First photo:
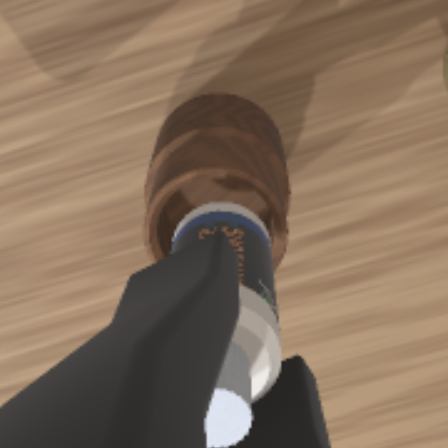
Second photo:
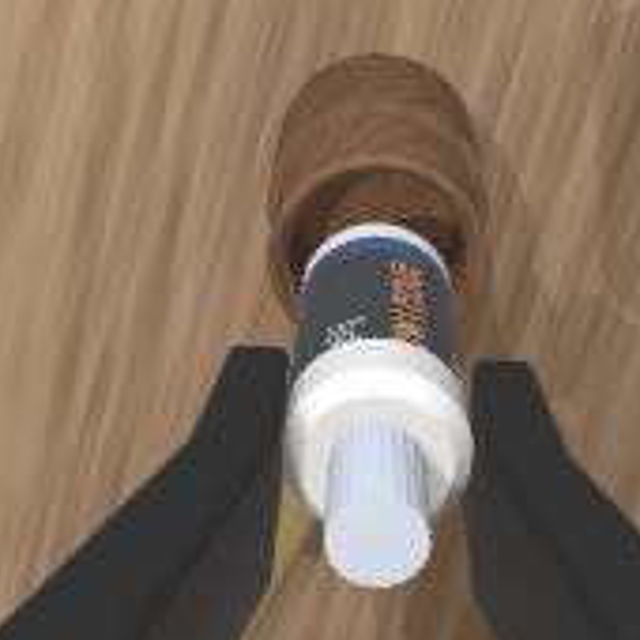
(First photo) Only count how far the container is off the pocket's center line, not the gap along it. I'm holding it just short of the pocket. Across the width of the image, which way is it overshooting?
To the right.
